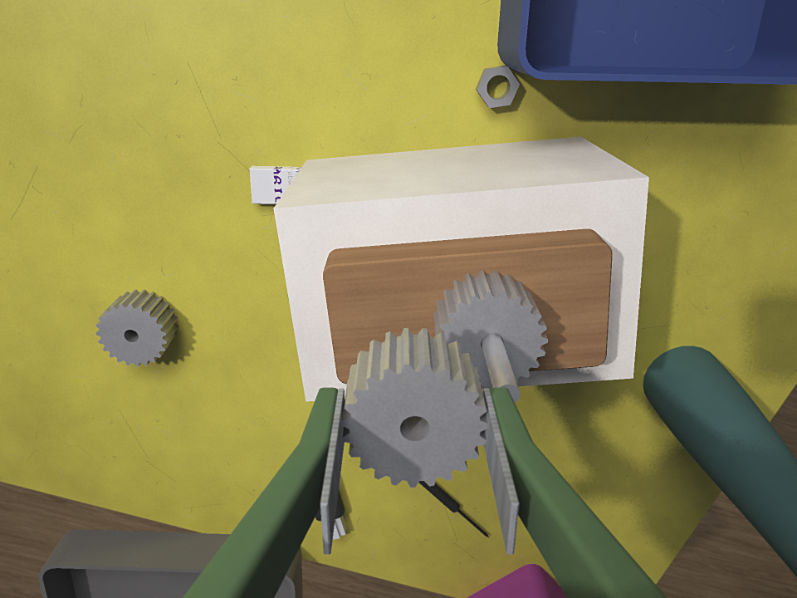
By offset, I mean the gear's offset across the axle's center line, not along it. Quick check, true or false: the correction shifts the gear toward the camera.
False

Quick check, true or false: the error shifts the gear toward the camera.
True

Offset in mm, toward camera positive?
8.8 mm

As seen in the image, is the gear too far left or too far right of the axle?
Too far left

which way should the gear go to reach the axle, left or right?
right

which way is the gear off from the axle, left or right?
left
